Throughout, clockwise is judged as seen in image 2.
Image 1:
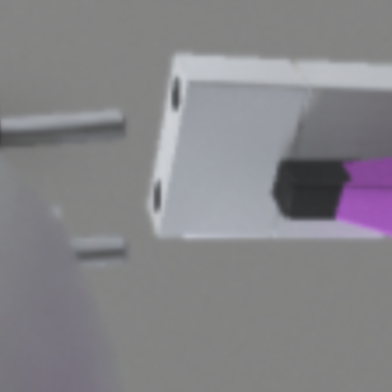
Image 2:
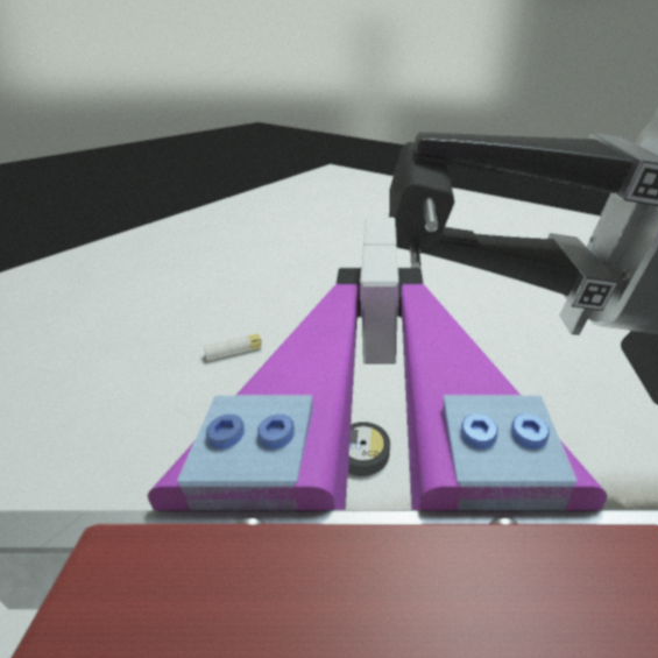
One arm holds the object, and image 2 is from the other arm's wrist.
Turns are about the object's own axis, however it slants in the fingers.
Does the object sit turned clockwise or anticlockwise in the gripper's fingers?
Clockwise
